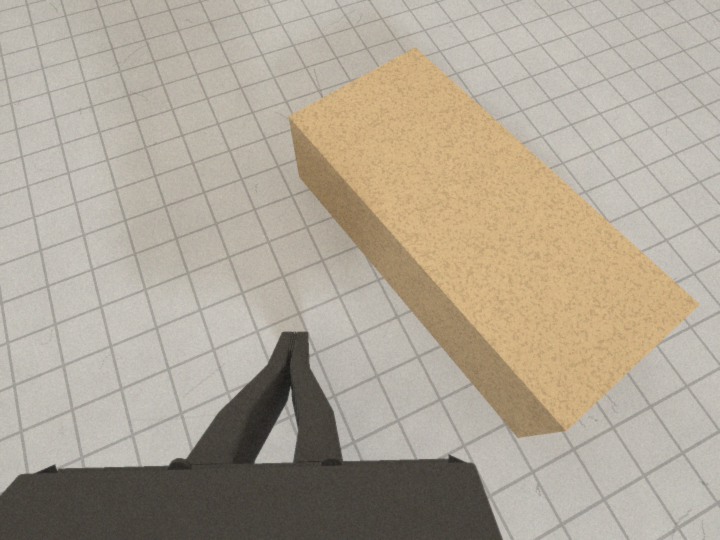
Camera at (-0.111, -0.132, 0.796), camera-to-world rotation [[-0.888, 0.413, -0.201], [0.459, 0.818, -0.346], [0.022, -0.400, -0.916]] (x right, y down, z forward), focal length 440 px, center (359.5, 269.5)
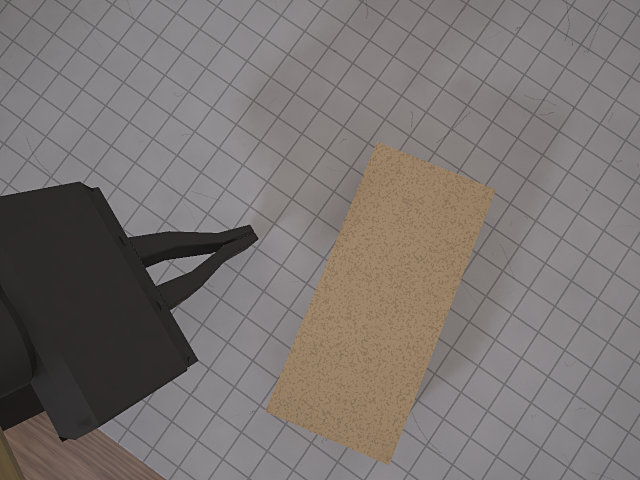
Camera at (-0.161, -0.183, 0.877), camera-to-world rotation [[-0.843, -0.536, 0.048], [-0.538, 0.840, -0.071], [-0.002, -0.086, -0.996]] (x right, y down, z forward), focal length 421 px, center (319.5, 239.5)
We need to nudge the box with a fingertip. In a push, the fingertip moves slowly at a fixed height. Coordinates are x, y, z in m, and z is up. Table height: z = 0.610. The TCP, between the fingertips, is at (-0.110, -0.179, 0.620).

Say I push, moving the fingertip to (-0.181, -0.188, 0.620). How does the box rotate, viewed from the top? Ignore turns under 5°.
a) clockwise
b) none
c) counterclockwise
b

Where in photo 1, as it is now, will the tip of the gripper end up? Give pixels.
(433, 259)

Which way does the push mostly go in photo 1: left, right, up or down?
right

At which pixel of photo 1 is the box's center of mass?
(462, 228)

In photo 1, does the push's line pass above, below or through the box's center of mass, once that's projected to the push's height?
Through it

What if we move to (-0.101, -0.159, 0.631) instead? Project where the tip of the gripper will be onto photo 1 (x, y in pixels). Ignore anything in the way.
(290, 403)

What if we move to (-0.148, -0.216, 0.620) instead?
(339, 238)

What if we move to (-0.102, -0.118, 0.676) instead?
(341, 538)

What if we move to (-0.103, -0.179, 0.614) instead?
(280, 360)
